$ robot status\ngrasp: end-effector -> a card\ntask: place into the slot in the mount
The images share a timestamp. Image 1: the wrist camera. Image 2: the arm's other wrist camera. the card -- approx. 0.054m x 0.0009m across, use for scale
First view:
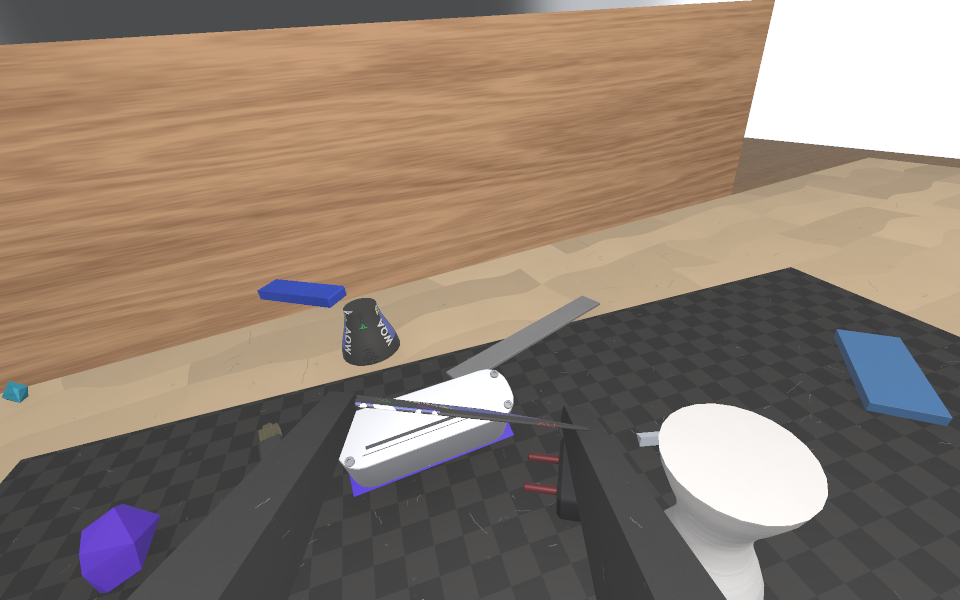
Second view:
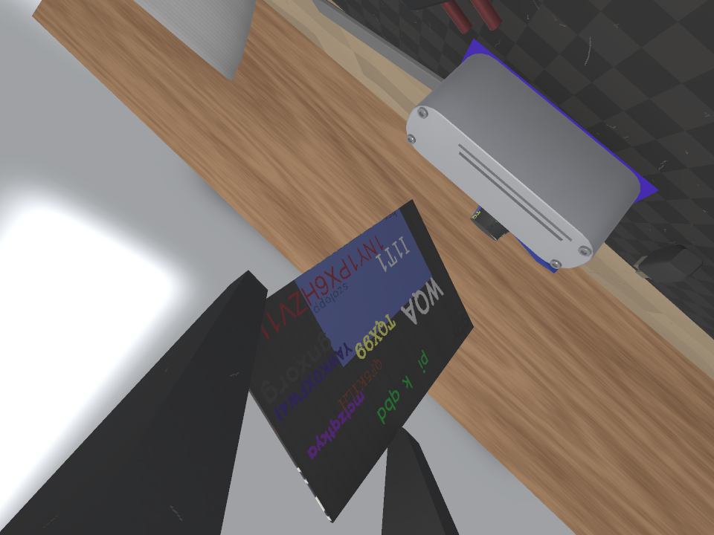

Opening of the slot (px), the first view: [418, 429]
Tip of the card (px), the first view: [421, 403]
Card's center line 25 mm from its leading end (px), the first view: [431, 405]
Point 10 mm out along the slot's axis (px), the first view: [417, 422]
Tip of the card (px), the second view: [443, 265]
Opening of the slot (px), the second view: [509, 195]
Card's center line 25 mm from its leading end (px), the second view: [409, 299]
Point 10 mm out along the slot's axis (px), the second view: [495, 211]
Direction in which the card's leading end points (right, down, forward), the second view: [0.59, -0.45, 0.67]
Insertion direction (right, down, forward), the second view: [0.67, -0.69, 0.27]
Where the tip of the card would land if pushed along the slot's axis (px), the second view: [512, 186]
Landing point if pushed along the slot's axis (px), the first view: [425, 437]

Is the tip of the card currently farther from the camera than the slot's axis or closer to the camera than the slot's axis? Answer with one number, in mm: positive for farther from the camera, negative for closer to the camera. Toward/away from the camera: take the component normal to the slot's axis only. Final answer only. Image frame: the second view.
-5.6

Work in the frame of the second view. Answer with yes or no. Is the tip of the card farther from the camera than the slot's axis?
No

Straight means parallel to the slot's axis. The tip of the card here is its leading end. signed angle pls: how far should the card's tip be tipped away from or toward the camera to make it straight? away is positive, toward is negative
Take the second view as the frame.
-28°

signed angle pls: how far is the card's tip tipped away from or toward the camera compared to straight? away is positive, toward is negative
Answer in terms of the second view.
+28°

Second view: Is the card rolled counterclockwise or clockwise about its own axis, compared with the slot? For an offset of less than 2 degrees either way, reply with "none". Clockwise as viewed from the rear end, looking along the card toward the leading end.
Clockwise
